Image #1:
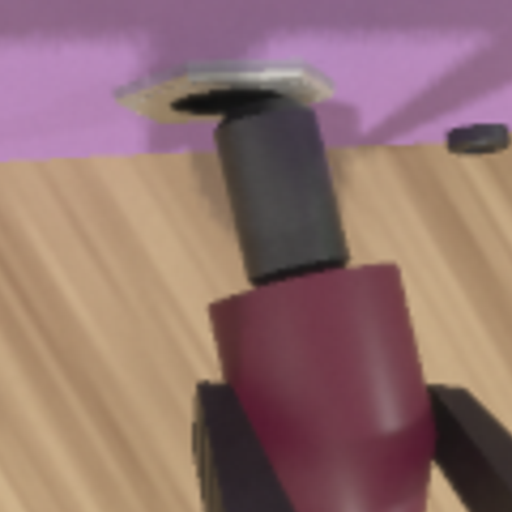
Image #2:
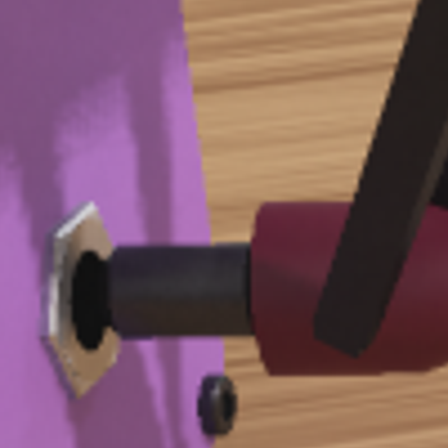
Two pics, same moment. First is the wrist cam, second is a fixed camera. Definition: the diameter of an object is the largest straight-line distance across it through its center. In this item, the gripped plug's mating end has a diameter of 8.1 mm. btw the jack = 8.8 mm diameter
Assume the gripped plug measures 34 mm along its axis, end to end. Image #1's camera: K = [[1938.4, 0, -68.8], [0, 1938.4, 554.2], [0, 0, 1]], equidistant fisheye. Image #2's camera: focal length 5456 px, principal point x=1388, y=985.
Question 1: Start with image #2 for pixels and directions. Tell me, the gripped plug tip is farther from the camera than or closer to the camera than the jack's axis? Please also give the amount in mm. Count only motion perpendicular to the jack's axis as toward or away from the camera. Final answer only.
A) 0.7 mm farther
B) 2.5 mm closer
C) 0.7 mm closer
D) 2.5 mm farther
D

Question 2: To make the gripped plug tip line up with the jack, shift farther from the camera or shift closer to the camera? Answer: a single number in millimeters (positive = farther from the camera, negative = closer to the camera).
-2.5

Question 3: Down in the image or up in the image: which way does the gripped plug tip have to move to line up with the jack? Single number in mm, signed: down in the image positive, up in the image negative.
0.8

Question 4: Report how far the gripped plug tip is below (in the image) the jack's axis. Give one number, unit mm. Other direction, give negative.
-0.8

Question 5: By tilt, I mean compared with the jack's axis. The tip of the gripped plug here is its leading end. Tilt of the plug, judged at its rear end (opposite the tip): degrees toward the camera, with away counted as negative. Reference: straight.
-8°

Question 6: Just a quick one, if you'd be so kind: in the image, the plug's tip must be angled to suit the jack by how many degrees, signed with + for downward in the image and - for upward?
-3°

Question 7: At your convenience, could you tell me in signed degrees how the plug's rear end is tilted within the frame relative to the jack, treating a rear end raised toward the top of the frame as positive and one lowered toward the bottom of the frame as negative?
+3°
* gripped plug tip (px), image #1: x=260, y=107
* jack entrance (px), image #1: x=226, y=101
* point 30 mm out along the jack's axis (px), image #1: x=259, y=496
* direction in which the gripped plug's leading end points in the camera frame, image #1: [-0.21, -0.98, -0.01]
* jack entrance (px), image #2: x=89, y=300
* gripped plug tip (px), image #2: x=106, y=292
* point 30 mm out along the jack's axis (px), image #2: x=427, y=311
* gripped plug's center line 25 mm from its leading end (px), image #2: x=396, y=287
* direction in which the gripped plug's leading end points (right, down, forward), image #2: [-1.00, 0.02, 0.02]
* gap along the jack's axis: 0.6 mm
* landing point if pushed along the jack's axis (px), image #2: x=100, y=292
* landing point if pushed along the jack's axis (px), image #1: x=259, y=100
